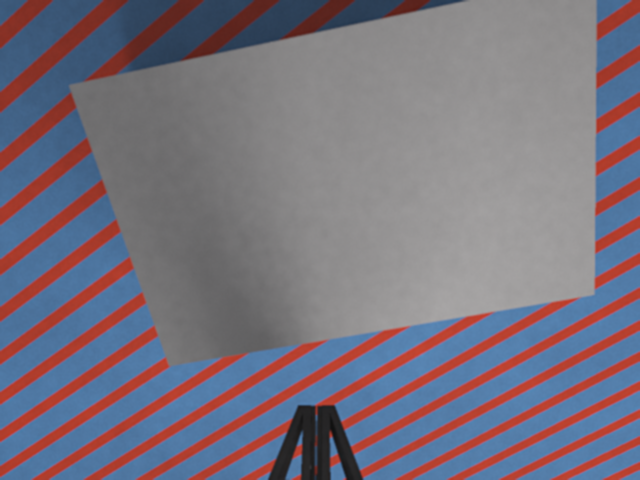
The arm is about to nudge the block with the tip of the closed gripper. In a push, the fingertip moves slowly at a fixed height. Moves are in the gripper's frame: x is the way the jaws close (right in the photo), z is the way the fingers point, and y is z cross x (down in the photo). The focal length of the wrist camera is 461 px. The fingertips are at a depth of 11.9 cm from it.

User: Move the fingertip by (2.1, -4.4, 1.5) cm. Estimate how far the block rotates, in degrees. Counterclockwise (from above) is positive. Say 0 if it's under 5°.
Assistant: 15
